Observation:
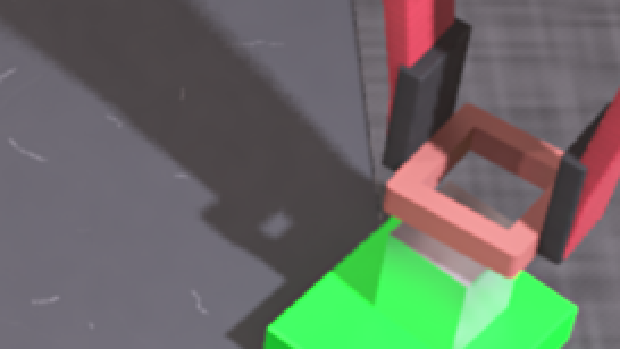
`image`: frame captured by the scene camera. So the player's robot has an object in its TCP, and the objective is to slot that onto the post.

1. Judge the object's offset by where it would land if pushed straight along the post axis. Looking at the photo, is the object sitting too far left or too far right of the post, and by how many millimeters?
Too far right, 5 mm
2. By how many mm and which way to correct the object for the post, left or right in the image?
5 mm left
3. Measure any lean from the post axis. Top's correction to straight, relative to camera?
2.9° toward the camera.
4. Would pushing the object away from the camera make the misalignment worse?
Yes
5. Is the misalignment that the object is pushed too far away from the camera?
Yes
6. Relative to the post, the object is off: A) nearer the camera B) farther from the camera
B
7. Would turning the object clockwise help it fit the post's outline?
Yes.
